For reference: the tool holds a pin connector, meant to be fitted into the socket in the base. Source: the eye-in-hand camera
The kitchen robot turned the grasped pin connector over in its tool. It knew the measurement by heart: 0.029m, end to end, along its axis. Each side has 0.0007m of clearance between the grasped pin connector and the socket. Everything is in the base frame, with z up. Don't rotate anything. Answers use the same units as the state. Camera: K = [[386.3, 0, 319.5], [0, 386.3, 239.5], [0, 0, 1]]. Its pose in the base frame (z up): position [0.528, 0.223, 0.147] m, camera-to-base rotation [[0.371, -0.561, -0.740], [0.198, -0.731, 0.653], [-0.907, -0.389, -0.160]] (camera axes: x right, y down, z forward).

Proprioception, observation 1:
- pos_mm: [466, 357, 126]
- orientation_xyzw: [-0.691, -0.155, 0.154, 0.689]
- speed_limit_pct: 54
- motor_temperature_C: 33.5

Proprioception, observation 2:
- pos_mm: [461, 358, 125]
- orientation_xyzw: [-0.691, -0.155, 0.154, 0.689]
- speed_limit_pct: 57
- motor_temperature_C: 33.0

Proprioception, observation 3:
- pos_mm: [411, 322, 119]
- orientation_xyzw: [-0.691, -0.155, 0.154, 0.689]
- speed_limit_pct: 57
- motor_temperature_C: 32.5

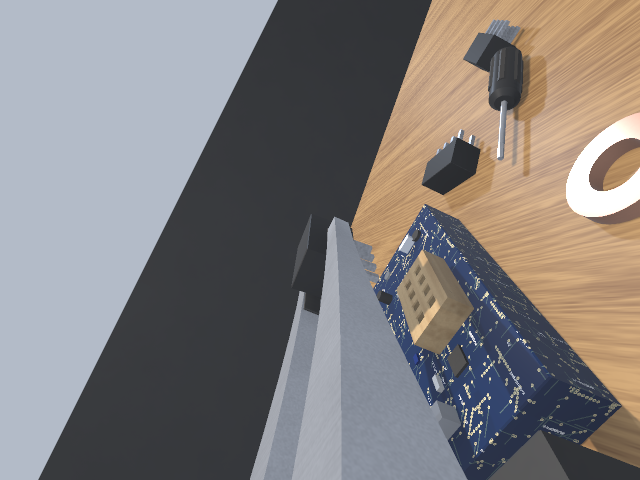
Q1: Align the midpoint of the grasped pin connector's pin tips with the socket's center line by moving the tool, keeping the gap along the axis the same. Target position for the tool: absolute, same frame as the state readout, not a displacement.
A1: [411, 321, 119]
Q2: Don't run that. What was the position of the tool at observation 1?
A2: [466, 357, 126]
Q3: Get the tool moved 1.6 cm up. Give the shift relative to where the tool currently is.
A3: [0, 0, 16]
